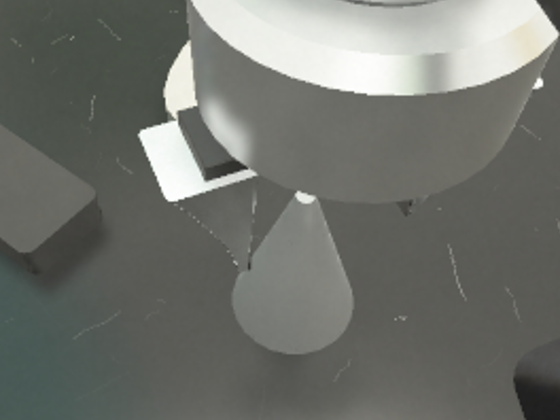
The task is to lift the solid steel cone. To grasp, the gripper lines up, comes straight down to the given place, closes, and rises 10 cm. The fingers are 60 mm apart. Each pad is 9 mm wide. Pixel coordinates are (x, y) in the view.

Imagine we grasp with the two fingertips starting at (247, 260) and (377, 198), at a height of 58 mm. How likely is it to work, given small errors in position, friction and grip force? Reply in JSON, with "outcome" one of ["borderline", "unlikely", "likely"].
{"outcome": "borderline"}
